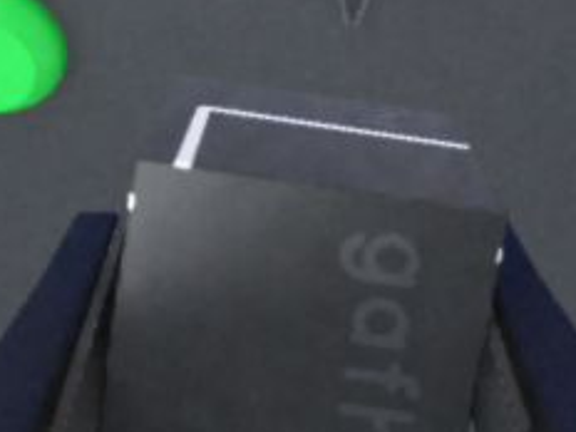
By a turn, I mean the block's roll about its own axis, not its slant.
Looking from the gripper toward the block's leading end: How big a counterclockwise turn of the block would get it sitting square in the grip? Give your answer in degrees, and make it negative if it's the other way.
9
